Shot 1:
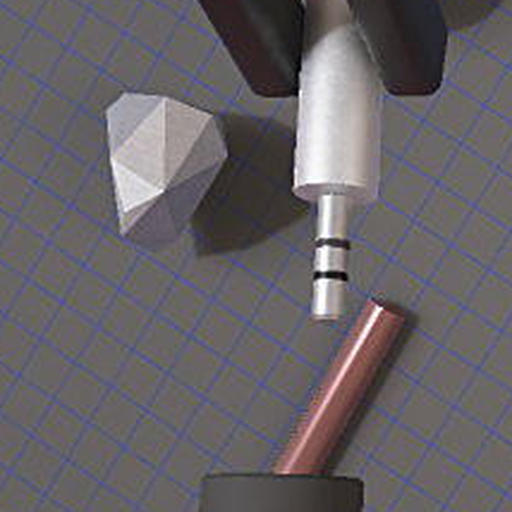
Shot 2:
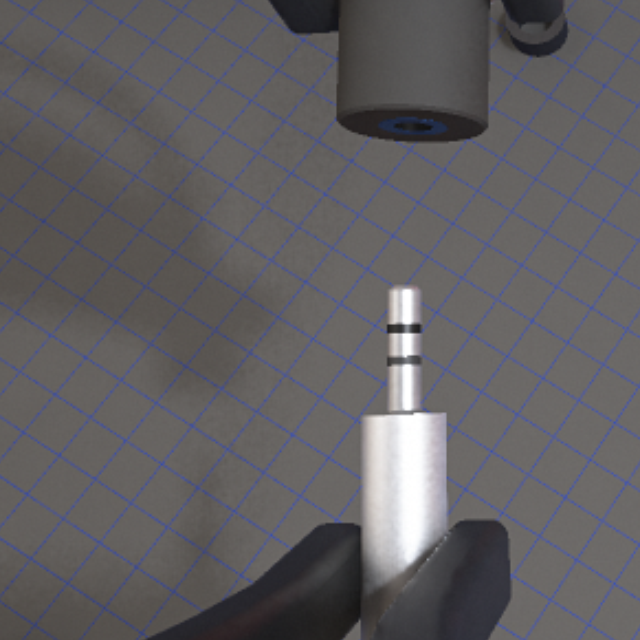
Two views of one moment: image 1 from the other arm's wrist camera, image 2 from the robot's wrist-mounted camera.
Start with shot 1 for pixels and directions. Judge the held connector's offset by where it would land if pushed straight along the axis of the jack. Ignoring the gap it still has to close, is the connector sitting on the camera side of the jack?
No
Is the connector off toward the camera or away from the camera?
away from the camera
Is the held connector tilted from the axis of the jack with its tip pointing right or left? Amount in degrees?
0 deg
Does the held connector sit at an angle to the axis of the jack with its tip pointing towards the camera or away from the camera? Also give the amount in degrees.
2 deg towards
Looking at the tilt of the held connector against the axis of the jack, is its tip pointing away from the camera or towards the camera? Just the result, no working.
Towards
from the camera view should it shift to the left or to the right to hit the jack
to the left
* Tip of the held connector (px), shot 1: [328, 321]
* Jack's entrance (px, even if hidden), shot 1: [284, 477]
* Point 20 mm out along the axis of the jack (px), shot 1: [296, 283]
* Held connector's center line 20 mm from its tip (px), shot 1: [338, 141]
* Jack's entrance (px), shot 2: [413, 126]
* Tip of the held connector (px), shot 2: [404, 286]
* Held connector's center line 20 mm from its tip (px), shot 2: [404, 470]
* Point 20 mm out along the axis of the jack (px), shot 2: [408, 310]
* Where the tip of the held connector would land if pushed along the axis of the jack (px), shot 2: [408, 137]
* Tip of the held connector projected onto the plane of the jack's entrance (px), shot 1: [319, 479]
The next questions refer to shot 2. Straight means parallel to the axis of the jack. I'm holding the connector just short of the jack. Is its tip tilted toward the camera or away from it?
Toward the camera.
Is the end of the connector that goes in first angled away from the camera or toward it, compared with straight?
toward
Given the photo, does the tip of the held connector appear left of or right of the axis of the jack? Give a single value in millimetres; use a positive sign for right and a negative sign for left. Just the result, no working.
-1
